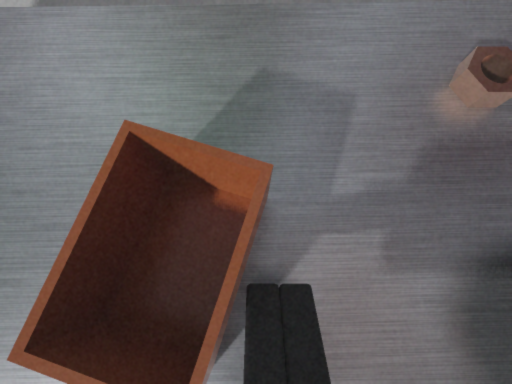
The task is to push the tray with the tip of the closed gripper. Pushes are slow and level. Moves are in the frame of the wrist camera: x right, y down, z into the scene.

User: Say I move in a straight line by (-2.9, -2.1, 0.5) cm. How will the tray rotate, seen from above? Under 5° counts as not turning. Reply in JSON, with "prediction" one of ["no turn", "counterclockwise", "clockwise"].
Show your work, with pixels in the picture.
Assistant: The push goes from (278, 291) to (213, 239).
In the picture, it goes mostly left.
The center of mass is at (176, 256). Projected to the push's height, it's at (170, 256).
The push's line passes above the center of mass.
Pushing left, above the center of mass, turns it counterclockwise.
Answer: {"prediction": "counterclockwise"}

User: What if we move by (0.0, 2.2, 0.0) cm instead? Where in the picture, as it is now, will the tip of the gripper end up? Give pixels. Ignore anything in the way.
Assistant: (278, 342)

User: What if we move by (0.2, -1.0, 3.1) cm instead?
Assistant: (278, 252)
